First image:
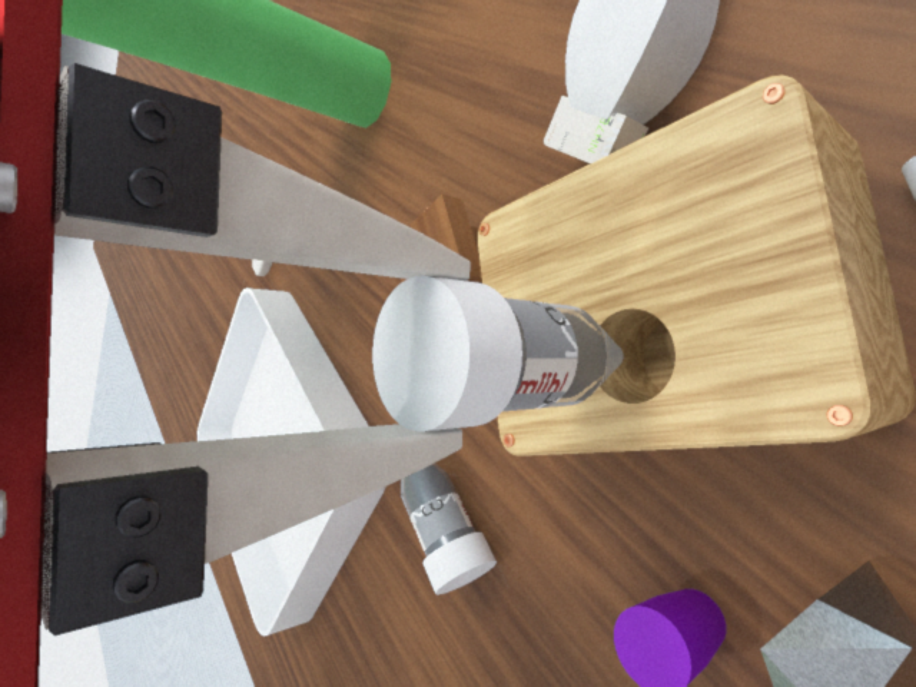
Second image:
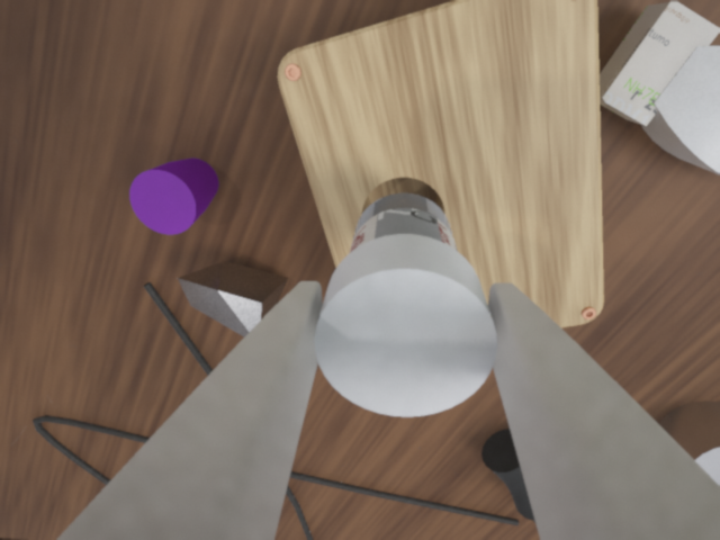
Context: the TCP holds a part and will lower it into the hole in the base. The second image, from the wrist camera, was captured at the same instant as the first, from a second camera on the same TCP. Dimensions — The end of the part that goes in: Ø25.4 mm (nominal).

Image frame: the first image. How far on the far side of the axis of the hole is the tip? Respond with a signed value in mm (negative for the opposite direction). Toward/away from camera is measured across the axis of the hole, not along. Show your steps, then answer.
The first image: tip at [613, 356], hole at [629, 356]
The second image: tip at [402, 210], hole at [403, 218]
Let g be the gap along the axis, d the offset away from the first image's camera, and s the offset downward in the first image
s ≈ 0.1 mm
In the first image it looks 4.5 mm out along the axis: 0.51 g + 0.86 d = 4.5
In the second image it looks -2.3 mm out along the axis: 0.35 g - 0.94 d + 0.01 s = -2.3
Solving: g = 2.9 mm, d = 3.5 mm
=> 3.5
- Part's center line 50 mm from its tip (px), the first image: [487, 354]
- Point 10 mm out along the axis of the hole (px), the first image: [609, 355]
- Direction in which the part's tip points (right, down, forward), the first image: [0.74, 0.02, 0.67]
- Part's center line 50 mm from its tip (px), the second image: [403, 291]
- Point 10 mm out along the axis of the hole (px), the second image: [403, 230]
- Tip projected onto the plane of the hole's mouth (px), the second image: [402, 207]
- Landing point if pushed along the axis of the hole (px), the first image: [618, 356]
